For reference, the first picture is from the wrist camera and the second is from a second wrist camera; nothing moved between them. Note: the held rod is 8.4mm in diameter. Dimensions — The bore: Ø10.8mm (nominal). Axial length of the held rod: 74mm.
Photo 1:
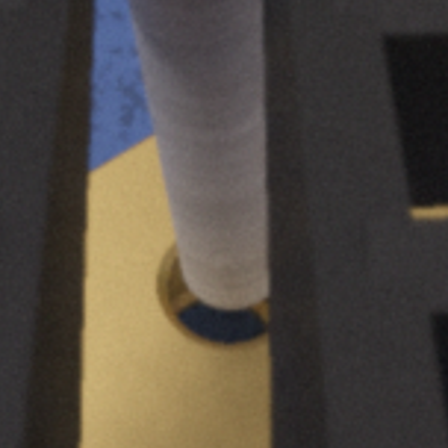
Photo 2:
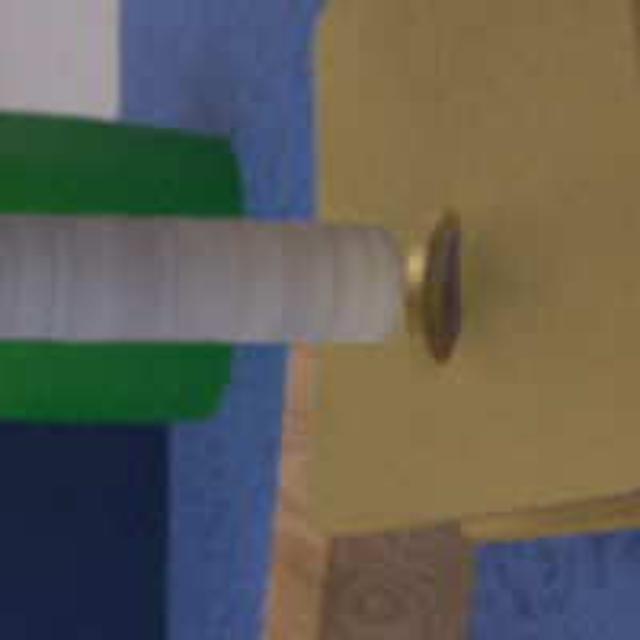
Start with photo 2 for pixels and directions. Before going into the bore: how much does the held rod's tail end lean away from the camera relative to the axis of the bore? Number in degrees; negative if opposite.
-6
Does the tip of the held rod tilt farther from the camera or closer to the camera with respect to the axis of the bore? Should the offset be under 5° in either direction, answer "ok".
farther
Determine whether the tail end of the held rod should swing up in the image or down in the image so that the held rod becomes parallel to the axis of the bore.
up
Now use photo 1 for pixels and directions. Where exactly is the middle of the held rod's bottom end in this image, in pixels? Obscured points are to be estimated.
(232, 266)
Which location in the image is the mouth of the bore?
(229, 284)
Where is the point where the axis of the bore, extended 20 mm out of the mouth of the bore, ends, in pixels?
(246, 180)
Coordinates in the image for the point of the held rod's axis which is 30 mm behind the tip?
(209, 80)
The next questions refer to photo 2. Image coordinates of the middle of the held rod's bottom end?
(383, 283)
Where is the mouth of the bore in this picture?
(434, 287)
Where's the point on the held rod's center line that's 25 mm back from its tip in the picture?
(44, 277)
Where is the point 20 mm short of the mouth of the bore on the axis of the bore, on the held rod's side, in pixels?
(168, 267)
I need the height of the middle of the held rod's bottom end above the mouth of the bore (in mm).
4.0 mm
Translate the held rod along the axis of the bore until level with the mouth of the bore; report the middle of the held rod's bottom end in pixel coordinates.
(434, 286)
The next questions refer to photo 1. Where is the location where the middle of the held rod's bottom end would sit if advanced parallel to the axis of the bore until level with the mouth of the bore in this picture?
(229, 284)
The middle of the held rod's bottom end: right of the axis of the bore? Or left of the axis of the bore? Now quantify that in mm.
0.0 mm
